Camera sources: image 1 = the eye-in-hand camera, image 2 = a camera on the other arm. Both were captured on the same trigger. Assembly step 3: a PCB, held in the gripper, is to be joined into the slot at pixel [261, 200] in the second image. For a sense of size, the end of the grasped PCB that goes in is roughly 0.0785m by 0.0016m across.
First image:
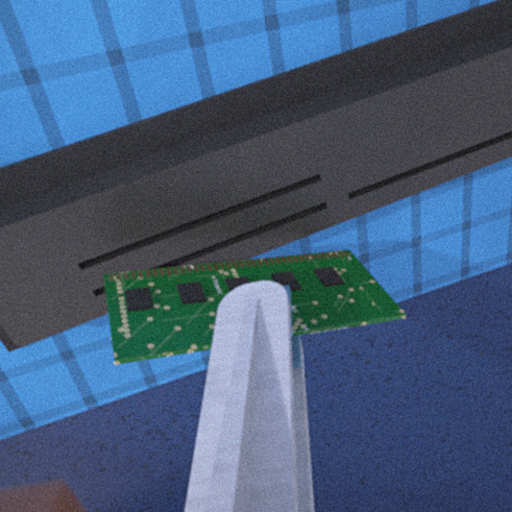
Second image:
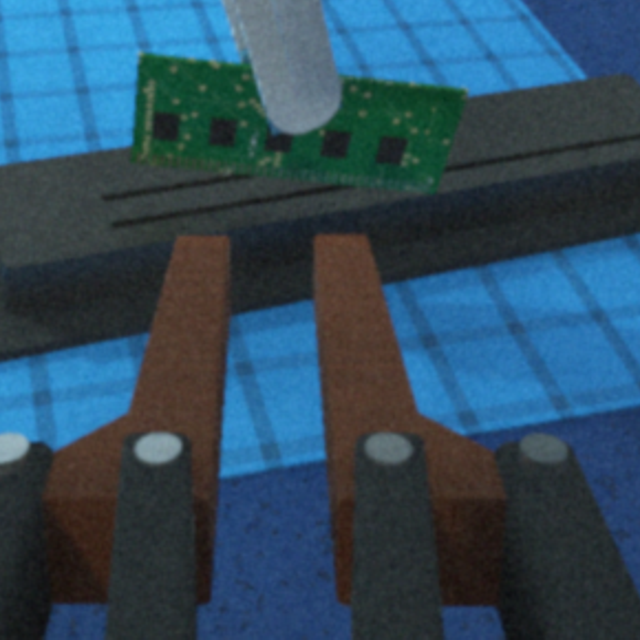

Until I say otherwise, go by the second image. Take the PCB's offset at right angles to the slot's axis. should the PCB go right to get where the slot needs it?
no

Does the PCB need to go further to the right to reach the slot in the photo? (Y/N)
N

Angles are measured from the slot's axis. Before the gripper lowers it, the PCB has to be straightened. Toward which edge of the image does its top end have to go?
Left

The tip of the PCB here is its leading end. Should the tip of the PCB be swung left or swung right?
It should be swung right.

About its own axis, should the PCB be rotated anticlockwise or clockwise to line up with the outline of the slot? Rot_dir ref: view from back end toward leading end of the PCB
anticlockwise

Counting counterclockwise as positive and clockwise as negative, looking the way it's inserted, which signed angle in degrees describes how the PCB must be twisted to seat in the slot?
19.7°

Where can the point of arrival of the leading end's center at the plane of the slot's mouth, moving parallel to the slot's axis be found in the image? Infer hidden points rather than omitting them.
(280, 203)

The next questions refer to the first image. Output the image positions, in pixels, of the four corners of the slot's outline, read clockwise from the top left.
(95, 289), (323, 202), (325, 209), (98, 295)

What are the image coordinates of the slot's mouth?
(214, 247)

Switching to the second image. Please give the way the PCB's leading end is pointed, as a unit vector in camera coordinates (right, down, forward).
[-0.12, 0.75, 0.65]

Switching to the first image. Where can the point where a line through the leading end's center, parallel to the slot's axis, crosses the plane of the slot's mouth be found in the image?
(229, 249)

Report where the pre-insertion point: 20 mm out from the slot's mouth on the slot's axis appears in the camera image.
(228, 280)

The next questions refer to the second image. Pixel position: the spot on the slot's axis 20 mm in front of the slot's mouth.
(267, 139)

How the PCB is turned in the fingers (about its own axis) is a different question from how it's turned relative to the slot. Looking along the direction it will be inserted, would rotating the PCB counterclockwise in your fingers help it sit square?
Yes

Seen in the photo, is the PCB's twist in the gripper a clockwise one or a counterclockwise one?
It's a clockwise twist.

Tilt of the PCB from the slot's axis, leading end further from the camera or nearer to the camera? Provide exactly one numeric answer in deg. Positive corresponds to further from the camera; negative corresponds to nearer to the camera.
4.3

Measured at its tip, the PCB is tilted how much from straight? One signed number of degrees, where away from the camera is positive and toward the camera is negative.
+4.3°

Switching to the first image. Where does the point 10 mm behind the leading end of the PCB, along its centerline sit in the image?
(246, 281)

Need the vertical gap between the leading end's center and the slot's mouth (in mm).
9 mm

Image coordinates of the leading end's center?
(236, 262)

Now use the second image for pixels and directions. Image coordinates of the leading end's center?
(284, 177)

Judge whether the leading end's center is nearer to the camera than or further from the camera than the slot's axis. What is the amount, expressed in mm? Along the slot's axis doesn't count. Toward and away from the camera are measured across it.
0 mm

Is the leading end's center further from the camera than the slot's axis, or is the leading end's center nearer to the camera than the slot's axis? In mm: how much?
0 mm

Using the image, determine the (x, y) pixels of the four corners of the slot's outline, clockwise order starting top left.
(114, 221), (393, 174), (397, 180), (116, 228)

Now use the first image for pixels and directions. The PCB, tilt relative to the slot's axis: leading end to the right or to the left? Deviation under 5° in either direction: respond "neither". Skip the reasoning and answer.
neither
